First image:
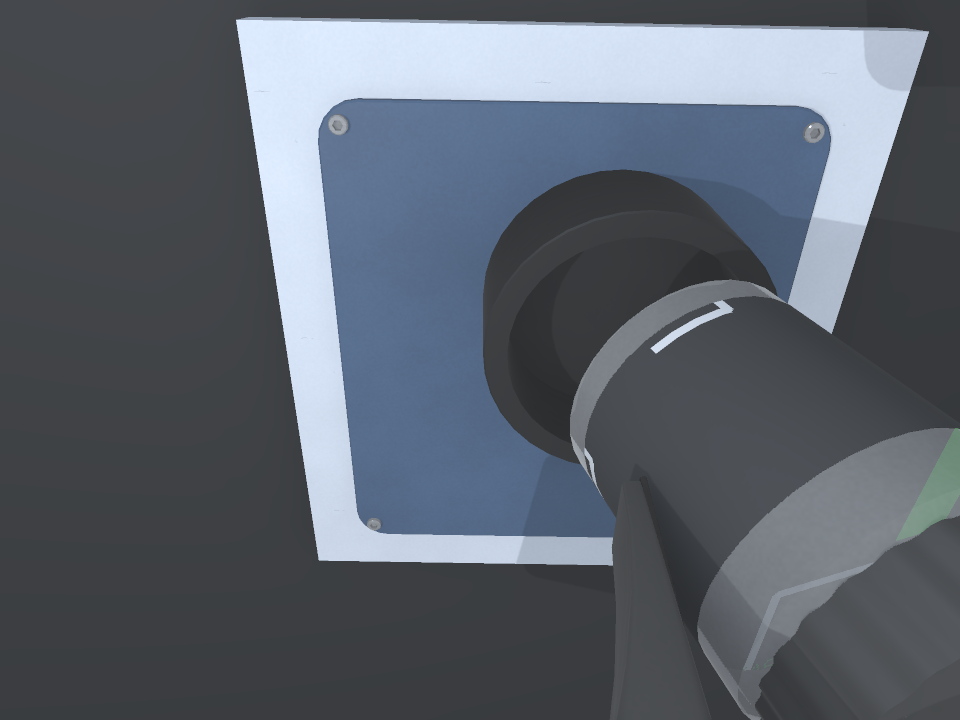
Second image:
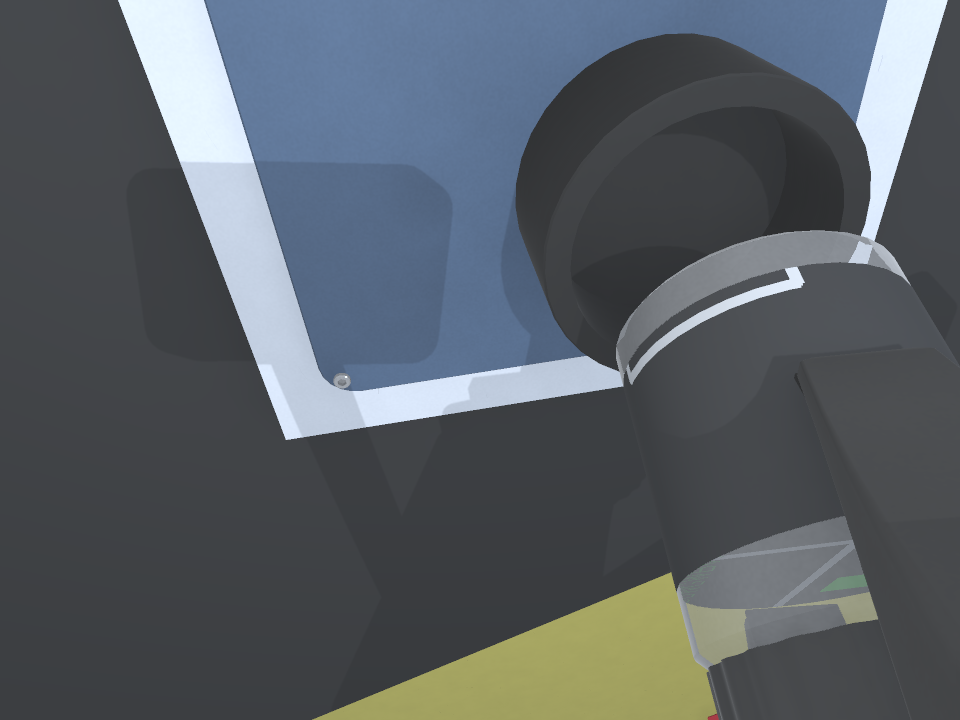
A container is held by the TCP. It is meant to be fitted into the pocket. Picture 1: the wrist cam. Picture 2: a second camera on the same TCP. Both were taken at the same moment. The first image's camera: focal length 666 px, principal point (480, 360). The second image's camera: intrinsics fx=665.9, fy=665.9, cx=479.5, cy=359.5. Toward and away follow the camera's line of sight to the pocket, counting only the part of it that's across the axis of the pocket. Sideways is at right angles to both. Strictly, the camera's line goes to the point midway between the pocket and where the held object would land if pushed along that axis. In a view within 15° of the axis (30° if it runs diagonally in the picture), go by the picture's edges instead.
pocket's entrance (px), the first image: (630, 354)
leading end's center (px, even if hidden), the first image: (680, 387)
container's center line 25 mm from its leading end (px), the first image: (757, 468)
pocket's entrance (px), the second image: (706, 248)
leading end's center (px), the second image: (747, 320)
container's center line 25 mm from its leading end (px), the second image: (795, 437)
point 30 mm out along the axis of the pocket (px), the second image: (778, 332)
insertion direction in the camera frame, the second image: [-0.13, -0.60, 0.79]
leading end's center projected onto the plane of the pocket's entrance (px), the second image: (711, 276)
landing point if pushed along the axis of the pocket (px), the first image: (661, 347)
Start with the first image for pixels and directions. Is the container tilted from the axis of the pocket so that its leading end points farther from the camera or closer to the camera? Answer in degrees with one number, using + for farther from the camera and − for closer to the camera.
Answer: -11
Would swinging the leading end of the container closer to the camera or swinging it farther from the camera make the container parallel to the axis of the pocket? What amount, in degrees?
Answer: 11 deg farther
